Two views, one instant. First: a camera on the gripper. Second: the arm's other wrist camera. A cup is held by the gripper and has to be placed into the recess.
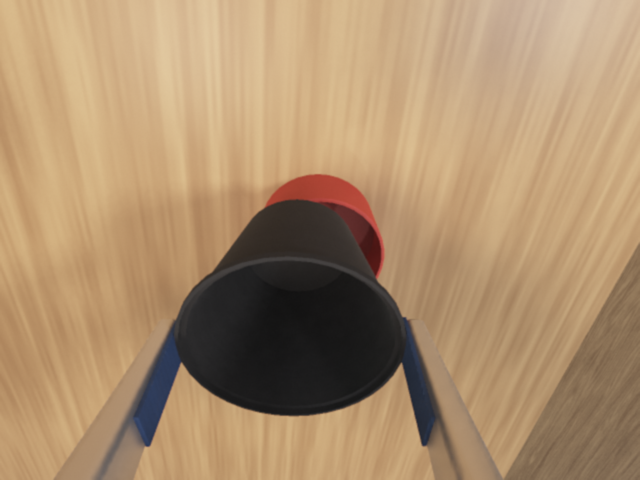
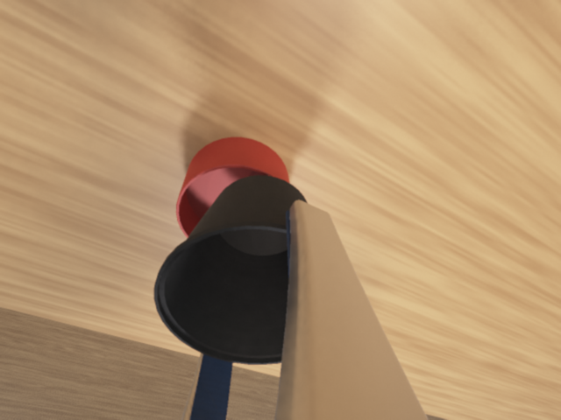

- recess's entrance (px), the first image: (319, 259)
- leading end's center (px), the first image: (298, 249)
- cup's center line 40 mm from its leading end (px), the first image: (292, 326)
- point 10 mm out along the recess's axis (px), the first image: (320, 273)
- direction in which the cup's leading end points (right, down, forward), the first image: [-0.01, -0.54, 0.84]
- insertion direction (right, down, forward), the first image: [-0.03, -0.48, 0.88]
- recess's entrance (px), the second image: (236, 217)
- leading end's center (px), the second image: (261, 218)
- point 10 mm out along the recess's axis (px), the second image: (235, 231)
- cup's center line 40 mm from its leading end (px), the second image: (257, 286)
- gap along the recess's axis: 7 mm
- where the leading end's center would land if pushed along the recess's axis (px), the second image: (261, 210)
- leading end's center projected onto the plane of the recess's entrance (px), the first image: (298, 240)
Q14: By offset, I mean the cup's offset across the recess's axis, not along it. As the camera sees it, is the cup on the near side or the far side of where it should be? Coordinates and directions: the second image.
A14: the near side
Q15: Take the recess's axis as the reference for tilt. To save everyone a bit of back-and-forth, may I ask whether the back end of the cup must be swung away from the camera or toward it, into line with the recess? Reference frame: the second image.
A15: Away
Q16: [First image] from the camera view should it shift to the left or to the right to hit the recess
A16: to the right
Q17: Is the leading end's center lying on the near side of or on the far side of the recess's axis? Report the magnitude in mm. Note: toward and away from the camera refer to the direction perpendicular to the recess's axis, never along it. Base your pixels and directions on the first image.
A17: near side, 9 mm
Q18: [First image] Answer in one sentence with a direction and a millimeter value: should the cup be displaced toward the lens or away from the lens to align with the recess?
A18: It should be displaced 9 mm away from the lens.
